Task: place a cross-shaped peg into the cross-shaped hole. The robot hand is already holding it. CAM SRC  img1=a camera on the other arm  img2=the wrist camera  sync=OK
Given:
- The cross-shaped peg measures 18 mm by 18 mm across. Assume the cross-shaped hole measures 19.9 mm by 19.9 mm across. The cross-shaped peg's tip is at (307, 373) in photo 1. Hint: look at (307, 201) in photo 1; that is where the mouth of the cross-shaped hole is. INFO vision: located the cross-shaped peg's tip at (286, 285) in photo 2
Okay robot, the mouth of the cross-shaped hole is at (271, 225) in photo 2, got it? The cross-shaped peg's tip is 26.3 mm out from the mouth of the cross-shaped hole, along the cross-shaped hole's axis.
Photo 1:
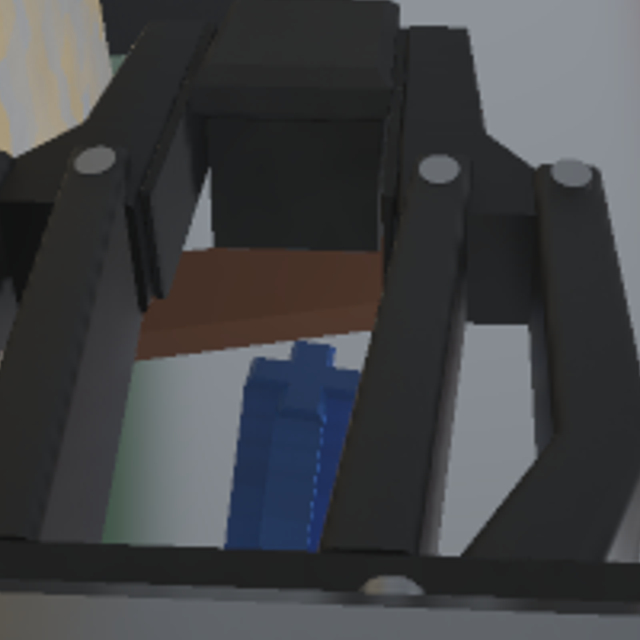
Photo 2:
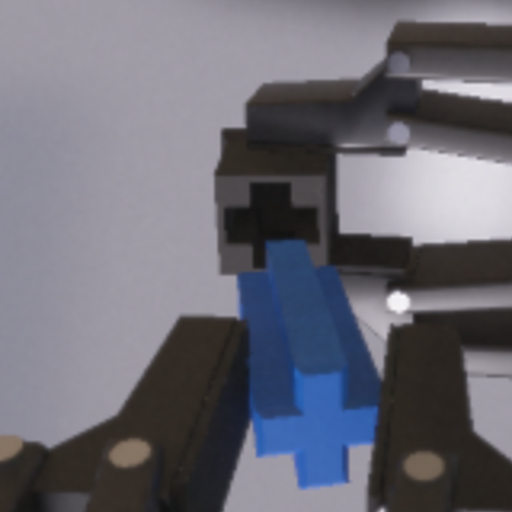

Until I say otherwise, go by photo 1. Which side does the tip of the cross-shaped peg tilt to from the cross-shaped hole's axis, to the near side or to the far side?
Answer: Far side

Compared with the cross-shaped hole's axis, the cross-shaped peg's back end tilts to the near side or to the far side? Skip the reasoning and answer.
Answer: Near side

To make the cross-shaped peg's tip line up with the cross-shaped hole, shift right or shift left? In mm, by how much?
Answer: Right, 1 mm

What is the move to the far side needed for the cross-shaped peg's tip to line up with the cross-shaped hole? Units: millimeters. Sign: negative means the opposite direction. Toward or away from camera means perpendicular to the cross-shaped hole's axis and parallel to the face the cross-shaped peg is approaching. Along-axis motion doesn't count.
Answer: +5

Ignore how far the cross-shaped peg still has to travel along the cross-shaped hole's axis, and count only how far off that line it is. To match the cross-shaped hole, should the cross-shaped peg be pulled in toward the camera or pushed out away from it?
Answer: Pushed out

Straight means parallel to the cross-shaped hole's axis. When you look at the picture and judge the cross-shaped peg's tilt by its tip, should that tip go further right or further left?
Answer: The tip should go further left.

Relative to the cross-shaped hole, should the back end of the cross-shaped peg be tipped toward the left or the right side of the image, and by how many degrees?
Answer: Toward the right side, 8 degrees

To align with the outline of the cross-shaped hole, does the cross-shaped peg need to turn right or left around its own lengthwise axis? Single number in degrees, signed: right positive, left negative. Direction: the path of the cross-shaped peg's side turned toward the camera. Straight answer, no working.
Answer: 0
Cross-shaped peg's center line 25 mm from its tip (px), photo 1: (288, 527)
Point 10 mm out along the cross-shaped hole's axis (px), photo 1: (309, 258)
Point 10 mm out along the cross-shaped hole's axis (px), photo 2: (267, 246)
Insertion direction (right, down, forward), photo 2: [-0.05, -0.32, 0.95]
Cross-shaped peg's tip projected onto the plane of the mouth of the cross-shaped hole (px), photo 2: (295, 226)
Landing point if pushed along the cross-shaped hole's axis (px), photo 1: (304, 222)
